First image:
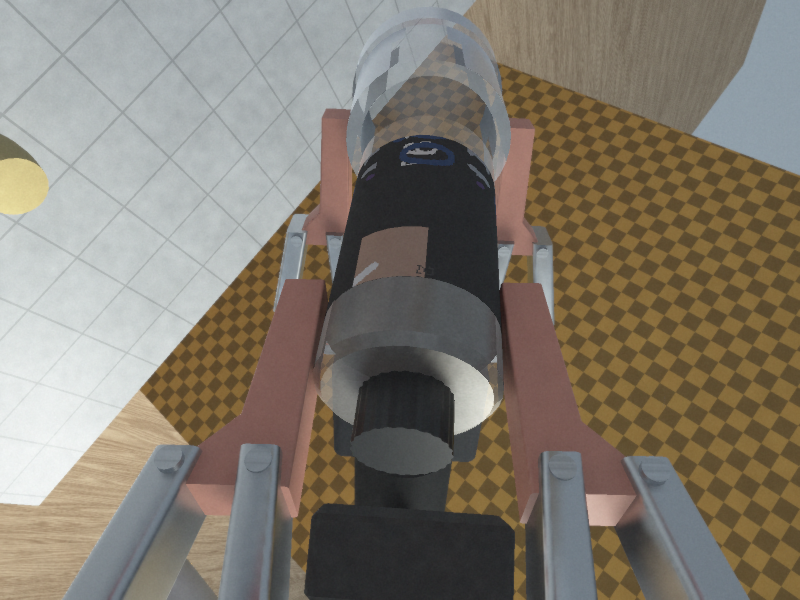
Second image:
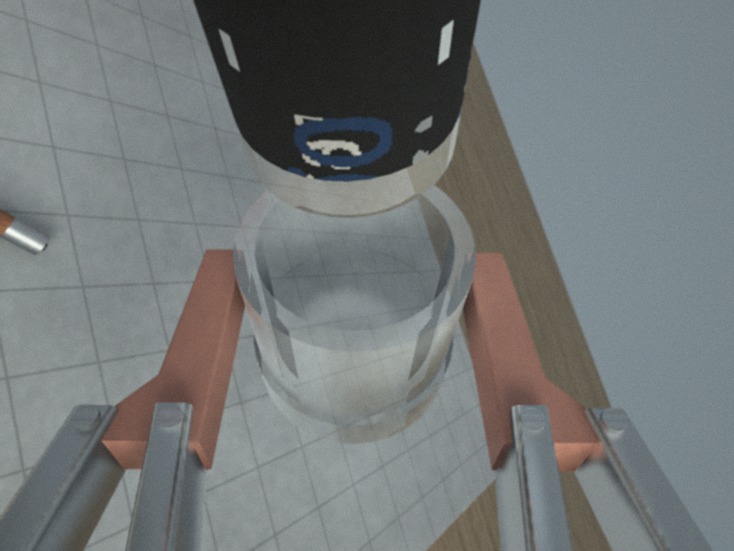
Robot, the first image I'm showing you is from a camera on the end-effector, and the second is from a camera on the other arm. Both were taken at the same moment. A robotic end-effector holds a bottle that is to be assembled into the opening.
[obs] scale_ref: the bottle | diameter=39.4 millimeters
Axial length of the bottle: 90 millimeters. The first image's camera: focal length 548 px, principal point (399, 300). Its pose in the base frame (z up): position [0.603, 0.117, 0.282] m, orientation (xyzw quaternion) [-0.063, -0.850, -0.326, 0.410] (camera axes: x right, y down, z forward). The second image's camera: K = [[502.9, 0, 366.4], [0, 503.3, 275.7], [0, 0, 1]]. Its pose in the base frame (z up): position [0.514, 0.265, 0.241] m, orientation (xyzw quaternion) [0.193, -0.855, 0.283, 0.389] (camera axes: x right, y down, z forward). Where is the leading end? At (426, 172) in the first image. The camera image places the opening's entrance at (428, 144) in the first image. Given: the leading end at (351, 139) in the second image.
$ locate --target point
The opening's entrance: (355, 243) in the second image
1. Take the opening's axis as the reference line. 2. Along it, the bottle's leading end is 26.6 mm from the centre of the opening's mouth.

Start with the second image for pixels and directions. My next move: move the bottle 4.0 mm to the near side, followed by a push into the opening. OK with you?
No. Tilt the bottle's back end 3.2 degrees right and 6.8 degrees to the far side, pivoting on its leading end. Then make that move, and push it straight in.
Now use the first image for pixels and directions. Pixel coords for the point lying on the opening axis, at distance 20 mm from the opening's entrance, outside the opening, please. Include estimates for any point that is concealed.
(428, 173)
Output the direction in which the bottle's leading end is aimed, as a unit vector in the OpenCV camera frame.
[0.09, -0.75, 0.66]
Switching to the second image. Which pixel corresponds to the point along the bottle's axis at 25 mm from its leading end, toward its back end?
(341, 18)
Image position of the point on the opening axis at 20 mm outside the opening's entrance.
(356, 179)
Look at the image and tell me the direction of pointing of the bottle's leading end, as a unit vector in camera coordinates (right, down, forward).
[0.03, 0.48, 0.88]
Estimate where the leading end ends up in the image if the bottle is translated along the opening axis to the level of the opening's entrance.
(351, 229)
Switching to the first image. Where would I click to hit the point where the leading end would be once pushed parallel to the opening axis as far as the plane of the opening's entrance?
(425, 133)
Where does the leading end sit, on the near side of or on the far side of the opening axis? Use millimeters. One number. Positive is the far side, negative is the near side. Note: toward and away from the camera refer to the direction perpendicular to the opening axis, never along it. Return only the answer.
-4.1
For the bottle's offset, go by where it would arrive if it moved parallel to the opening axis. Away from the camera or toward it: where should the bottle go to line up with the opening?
Away from it
